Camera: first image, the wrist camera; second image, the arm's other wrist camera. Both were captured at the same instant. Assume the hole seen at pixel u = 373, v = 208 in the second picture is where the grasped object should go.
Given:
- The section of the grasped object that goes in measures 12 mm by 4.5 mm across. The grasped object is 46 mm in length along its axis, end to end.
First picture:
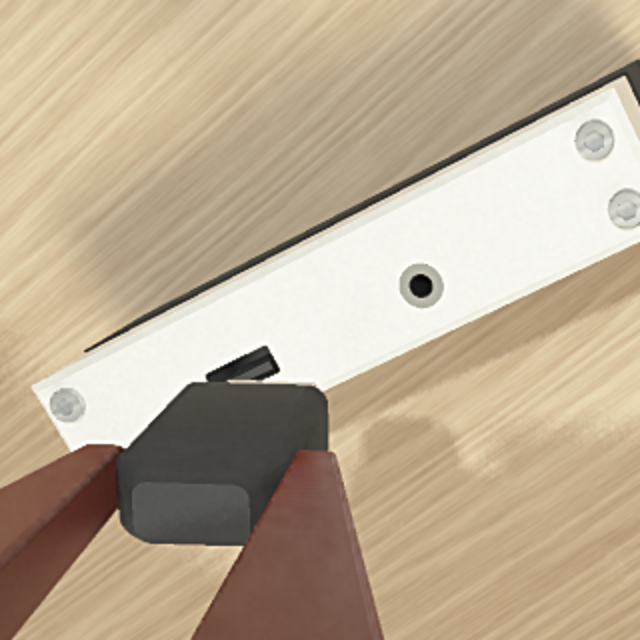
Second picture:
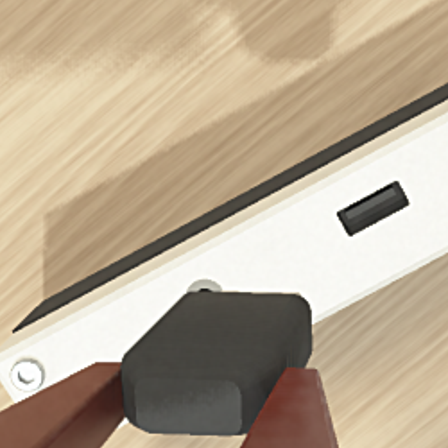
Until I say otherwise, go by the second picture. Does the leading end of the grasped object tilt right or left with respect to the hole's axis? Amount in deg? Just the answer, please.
8 deg right
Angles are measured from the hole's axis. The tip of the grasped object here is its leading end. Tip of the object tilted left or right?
Right
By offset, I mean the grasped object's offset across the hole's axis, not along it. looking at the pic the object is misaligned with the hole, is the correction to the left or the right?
to the right
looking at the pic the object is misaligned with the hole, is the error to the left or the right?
to the left
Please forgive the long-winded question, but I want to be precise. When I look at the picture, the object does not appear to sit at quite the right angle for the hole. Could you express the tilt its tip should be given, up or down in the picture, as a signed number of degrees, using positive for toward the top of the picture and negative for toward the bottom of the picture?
-2°
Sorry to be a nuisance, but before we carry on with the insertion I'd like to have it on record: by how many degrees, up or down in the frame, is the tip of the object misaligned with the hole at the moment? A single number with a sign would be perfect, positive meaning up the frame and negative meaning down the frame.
+2°
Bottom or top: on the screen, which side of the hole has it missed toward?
bottom
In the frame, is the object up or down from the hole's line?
It's down from the line in the frame.
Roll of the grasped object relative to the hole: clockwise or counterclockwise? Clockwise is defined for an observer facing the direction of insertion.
Clockwise
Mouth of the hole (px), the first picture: [242, 373]
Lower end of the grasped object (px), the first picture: [272, 396]
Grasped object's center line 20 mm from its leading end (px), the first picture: [242, 440]
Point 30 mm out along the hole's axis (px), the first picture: [172, 432]
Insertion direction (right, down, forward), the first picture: [0.17, -0.35, 0.92]
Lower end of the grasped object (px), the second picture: [261, 305]
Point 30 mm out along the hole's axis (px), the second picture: [381, 235]
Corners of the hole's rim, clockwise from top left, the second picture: [334, 212], [397, 179], [411, 204], [348, 238]
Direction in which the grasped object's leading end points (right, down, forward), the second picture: [0.03, -0.31, 0.95]
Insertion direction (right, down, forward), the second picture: [-0.11, -0.28, 0.96]
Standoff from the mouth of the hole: 38 mm
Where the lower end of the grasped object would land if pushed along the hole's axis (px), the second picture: [271, 259]
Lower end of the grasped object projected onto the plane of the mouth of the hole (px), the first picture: [348, 325]
